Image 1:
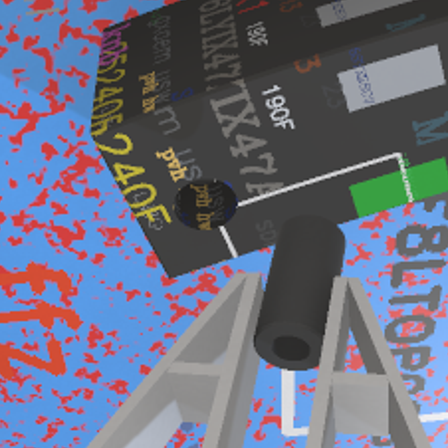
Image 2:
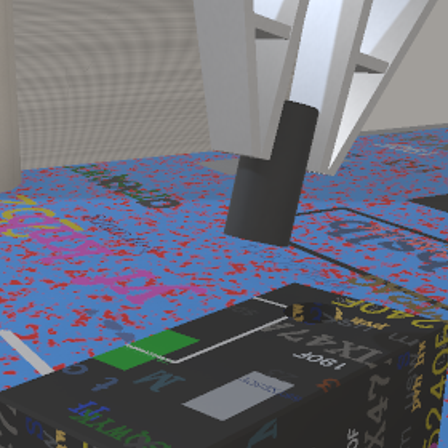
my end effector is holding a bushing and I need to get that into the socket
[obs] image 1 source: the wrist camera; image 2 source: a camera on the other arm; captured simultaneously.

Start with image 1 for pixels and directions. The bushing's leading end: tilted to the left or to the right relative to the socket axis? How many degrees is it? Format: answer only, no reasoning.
Right, 16°

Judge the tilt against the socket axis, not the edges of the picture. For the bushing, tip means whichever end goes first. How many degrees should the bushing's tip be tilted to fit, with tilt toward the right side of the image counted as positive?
-16°

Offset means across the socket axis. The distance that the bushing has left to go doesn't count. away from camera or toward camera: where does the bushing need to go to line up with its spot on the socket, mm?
away from camera, 2 mm

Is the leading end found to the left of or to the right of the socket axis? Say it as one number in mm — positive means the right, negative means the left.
14

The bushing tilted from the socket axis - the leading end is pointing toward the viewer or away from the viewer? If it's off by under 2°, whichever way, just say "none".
Toward

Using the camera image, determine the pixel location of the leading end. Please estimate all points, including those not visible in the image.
[311, 240]

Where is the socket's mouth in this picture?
[205, 205]

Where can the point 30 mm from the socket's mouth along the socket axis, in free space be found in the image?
[218, 347]

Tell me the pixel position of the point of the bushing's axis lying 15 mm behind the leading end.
[295, 321]

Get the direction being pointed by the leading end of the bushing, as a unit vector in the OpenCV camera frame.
[0.09, -0.78, 0.62]

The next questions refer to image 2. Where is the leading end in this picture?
[255, 240]

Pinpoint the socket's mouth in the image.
[314, 312]

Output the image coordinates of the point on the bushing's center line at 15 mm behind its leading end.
[279, 135]

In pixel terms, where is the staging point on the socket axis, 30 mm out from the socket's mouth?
[326, 121]

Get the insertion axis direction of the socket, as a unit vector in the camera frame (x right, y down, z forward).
[0.00, 0.92, 0.39]

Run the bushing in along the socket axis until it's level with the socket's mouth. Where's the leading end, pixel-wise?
[252, 335]

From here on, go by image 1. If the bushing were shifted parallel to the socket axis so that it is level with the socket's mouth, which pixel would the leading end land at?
[298, 179]

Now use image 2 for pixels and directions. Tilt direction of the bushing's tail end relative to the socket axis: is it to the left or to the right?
Right

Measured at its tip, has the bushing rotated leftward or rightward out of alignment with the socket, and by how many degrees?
Leftward, 10°

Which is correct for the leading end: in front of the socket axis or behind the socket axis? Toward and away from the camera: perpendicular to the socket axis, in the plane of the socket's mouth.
In front
